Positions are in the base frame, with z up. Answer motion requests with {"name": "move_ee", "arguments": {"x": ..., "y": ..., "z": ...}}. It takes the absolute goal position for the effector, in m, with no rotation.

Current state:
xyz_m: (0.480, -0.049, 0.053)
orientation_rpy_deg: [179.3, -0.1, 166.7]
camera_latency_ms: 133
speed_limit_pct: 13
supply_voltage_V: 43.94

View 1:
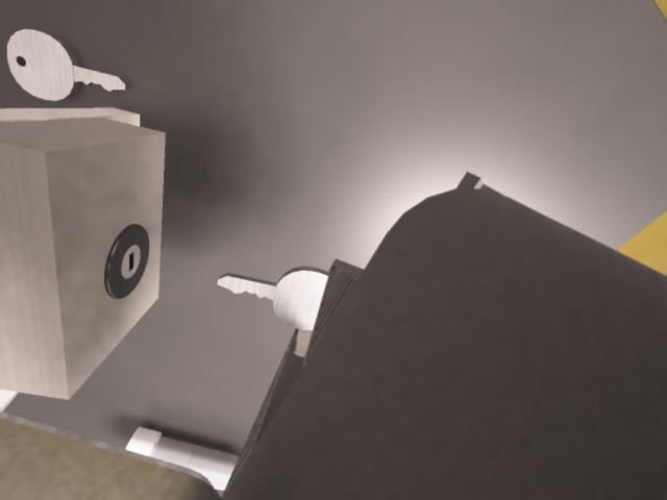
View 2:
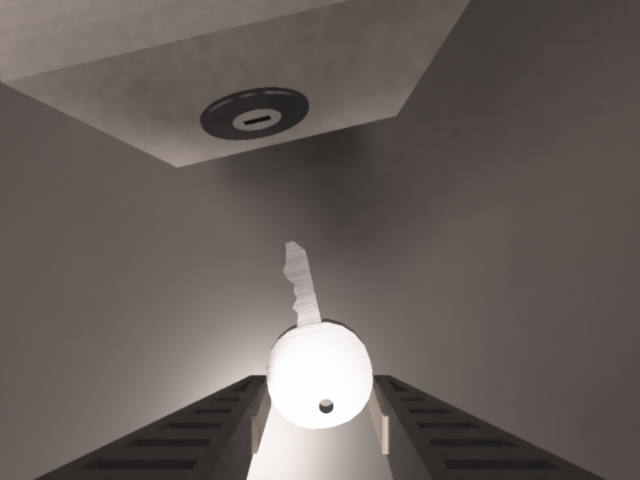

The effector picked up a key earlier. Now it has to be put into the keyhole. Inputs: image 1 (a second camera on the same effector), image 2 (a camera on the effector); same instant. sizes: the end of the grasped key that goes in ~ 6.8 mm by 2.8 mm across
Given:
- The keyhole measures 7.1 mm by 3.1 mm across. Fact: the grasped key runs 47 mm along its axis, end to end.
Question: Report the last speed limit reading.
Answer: 13%
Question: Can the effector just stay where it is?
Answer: {"name": "move_ee", "arguments": {"x": 0.480, "y": -0.049, "z": 0.053}}
